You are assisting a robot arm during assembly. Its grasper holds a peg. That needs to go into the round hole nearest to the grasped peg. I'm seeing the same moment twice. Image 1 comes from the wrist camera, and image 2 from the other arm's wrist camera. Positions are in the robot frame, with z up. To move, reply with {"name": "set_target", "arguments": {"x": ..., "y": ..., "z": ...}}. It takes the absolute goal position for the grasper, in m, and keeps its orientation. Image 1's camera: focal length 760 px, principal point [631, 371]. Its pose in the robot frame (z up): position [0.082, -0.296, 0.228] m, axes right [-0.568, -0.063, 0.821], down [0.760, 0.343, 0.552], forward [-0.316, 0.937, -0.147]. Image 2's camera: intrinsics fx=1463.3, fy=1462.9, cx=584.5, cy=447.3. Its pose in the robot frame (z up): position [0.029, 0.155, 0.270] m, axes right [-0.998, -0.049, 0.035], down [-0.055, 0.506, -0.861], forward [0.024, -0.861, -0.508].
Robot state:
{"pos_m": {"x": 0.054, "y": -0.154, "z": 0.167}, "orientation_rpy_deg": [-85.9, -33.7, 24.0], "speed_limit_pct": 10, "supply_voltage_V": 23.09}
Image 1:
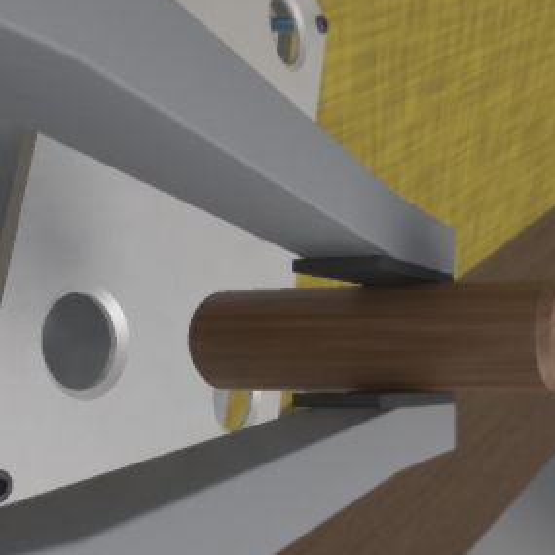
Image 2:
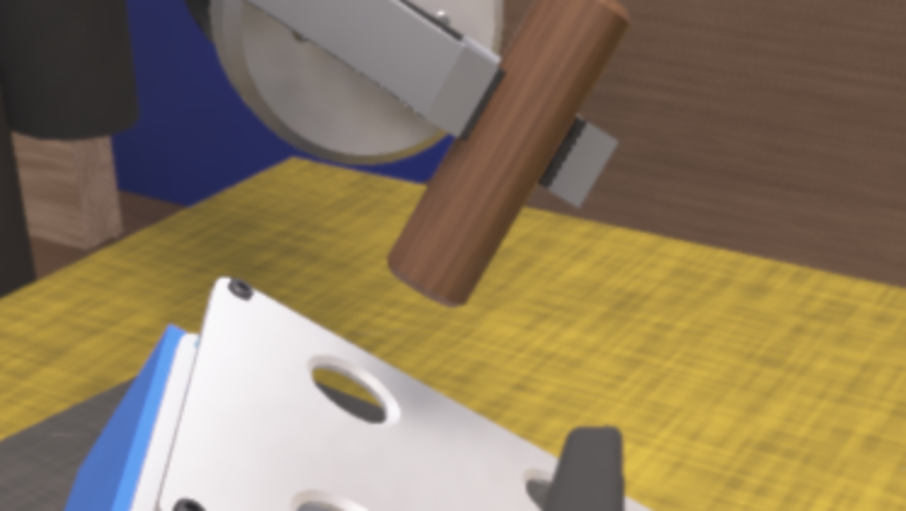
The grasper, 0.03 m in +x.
{"name": "set_target", "arguments": {"x": 0.084, "y": -0.154, "z": 0.167}}
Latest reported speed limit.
10%
